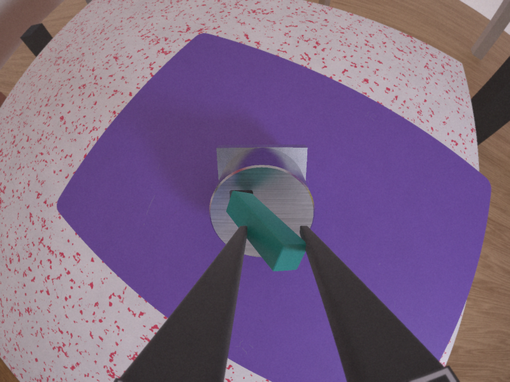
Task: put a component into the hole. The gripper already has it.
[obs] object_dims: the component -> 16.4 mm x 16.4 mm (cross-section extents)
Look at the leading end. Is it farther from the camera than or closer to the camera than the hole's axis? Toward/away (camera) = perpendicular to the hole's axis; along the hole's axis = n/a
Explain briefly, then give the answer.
Leading end at (239,202), hole at (241,200)
Gap along the axis ≈ 18.2 mm
Pushed straight in, it lands at (241,191)
Its miss has a component of 8.4 px closer to the camera
Scale that way ≈ 1.17 px/mm
Offset = 8.4 / 1.17 = 7.2 mm
Answer: Closer
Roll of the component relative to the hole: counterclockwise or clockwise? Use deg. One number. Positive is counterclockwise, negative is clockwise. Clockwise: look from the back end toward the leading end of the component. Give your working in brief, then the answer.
Across its leading end, its midline runs from (236,212) to (242,192)
Matched to the hole, that would run from (239,212) to (238,192)
So it's rolled about 21° clockwise
Answer: -21
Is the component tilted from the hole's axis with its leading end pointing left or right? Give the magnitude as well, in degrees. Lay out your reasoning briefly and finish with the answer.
Leading end at (239,202)
50 mm back along its center line: (276,242)
If it were straight, that would be at (231,245)
The difference has a component of 44.4 px right
At about 1.9 px/mm, that's 44.4 / 1.9 = 23.4 mm
Its back end leans asin(23.4 / 50) = 28° that way, so its leading end points left
Answer: 28 degrees left
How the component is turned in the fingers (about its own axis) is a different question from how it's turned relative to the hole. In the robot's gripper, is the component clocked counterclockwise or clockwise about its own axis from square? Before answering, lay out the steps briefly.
Across its leading end, its midline runs from (236,212) to (242,192)
Square in the fingers, that would run from (239,212) to (238,192)
So it's rolled about 22° clockwise
Answer: Clockwise
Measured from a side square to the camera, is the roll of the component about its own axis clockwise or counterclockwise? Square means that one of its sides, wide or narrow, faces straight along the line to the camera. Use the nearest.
Counterclockwise
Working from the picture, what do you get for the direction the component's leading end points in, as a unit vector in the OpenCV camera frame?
[-0.44, -0.37, 0.82]
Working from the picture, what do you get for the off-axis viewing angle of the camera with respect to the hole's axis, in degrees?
27
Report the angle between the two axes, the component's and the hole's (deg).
28
